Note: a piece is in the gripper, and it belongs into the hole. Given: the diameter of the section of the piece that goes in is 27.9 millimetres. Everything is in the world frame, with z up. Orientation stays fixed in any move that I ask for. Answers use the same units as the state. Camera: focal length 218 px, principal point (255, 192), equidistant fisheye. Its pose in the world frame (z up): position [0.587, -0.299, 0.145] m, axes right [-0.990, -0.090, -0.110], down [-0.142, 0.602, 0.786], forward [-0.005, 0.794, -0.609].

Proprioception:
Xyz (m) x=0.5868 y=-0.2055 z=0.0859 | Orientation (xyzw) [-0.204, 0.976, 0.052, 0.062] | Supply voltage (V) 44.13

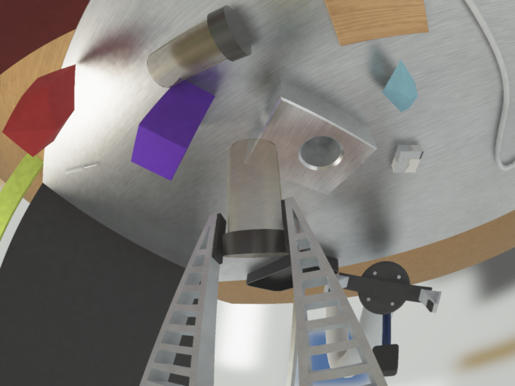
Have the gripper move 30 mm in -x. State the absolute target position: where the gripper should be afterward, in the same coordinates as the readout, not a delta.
x=0.5568 y=-0.2055 z=0.0859
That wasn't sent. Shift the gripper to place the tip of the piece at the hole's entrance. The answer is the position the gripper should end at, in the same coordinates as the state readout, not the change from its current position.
x=0.5396 y=-0.1910 z=0.0620
